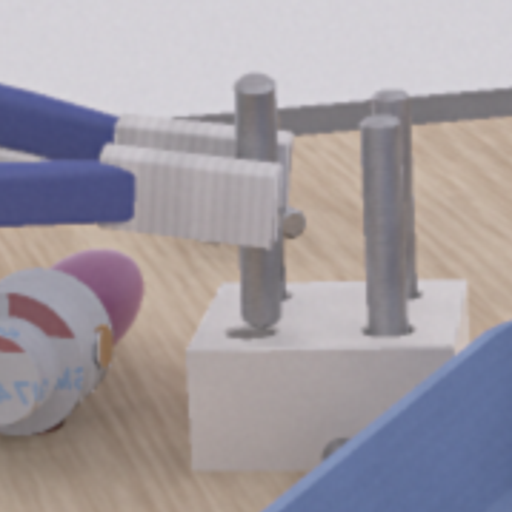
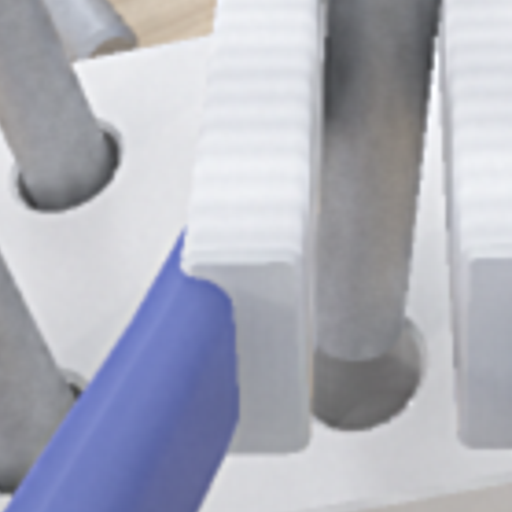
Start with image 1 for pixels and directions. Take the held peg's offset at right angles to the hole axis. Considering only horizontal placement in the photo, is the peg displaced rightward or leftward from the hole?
It's displaced rightward.
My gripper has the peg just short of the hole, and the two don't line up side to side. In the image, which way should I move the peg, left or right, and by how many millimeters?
Left, 2.1 mm
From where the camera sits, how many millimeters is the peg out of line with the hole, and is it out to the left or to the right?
2.1 mm, to the right
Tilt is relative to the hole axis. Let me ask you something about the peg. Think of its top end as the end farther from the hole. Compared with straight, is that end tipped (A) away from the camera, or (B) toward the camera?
B
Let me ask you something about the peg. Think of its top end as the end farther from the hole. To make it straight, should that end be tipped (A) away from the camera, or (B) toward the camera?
A
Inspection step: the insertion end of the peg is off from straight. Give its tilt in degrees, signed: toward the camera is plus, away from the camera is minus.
-17°
